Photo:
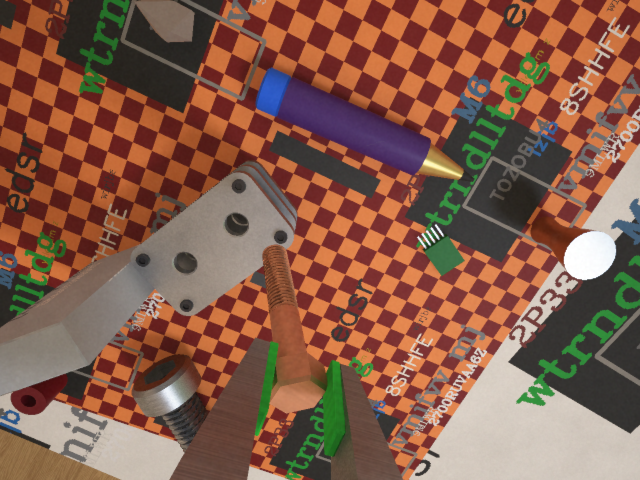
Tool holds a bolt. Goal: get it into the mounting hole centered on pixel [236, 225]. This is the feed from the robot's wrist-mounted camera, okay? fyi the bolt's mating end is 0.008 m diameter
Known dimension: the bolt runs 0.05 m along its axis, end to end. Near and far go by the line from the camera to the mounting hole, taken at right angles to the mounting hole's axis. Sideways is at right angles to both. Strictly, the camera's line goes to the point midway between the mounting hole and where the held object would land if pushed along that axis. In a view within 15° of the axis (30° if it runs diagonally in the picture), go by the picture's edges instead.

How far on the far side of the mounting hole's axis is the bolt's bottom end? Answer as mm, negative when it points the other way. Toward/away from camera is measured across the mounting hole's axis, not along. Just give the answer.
-9.8
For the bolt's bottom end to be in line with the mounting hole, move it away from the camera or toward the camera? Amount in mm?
Away, 9.8 mm
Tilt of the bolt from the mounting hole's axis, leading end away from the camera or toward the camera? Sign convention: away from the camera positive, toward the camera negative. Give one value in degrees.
-13
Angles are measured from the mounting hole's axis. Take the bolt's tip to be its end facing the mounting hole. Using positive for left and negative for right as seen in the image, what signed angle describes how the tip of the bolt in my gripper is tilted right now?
18°
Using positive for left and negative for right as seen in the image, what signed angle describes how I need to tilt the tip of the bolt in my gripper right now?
-18°
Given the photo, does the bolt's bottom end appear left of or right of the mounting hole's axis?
Right
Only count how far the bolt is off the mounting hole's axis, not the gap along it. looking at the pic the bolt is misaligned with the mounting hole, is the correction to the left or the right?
to the left
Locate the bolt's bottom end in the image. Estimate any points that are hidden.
(274, 253)
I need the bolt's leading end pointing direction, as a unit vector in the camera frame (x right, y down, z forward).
[-0.20, -0.60, 0.77]
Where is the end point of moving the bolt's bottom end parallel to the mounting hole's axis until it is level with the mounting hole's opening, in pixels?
(283, 221)
